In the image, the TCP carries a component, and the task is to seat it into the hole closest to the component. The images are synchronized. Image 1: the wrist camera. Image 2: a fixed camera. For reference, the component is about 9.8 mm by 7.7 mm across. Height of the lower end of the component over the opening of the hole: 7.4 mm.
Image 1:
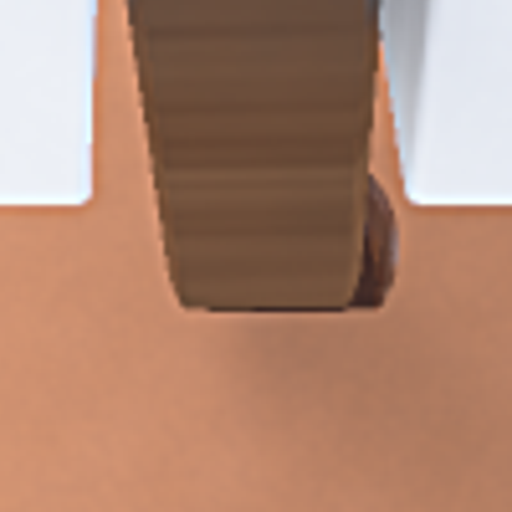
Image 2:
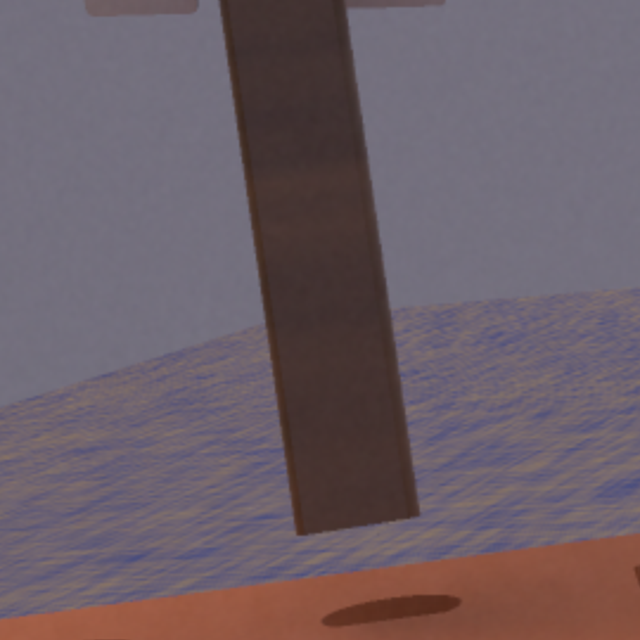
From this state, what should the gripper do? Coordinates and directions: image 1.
Swing the component's upper end 7.0 deg down in the image, pivoting on its lower end. Move the component 1.7 mm right and 1.2 mm up in the image. Then push it straight in.
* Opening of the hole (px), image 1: (292, 245)
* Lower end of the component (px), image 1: (263, 253)
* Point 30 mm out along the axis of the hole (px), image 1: (313, 173)
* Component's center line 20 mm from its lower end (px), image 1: (260, 154)
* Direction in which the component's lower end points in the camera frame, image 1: [0.09, 0.29, 0.95]
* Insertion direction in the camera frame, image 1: [0.06, 0.17, 0.98]
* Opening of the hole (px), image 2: (391, 611)
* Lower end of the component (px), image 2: (358, 525)
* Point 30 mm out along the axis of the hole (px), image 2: (346, 242)
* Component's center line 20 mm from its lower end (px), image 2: (322, 277)
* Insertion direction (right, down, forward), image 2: [0.10, 0.99, 0.08]
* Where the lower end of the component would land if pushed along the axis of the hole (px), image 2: (369, 616)
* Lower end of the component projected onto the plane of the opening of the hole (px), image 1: (260, 268)
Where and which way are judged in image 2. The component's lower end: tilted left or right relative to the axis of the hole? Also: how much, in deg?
1.3 deg right
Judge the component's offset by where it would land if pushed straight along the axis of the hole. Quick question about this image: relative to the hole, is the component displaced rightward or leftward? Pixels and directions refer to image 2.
It's displaced leftward.
